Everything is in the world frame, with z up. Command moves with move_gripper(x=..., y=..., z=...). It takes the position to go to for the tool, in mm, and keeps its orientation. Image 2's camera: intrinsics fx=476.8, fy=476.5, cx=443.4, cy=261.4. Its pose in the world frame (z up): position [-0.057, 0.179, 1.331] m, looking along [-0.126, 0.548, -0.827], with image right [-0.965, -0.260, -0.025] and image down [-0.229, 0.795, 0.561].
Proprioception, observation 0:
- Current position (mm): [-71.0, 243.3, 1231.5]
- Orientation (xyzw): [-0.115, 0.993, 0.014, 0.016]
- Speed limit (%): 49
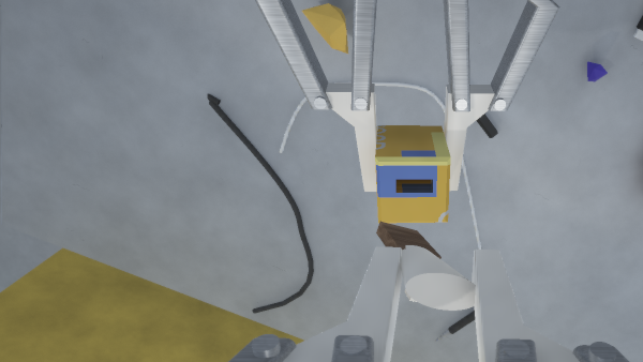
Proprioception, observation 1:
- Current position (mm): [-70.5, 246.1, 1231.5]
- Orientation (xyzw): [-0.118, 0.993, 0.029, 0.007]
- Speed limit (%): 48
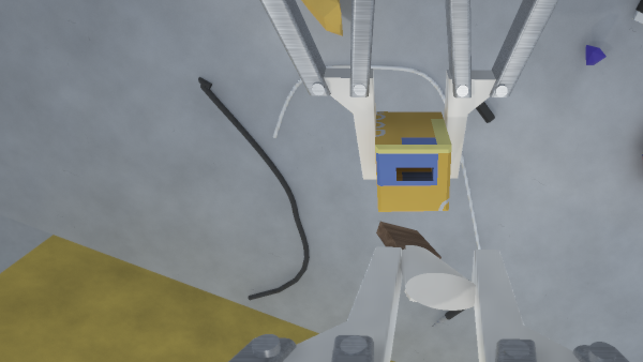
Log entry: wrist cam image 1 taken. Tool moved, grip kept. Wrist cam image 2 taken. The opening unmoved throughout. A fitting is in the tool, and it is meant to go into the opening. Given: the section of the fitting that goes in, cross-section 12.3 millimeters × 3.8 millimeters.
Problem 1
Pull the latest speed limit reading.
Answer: 48%
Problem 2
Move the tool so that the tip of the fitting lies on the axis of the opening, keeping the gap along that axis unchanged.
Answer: move_gripper(x=-78.0, y=244.4, z=1230.5)
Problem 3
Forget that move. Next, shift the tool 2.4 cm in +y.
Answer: move_gripper(x=-70.5, y=270.1, z=1231.5)
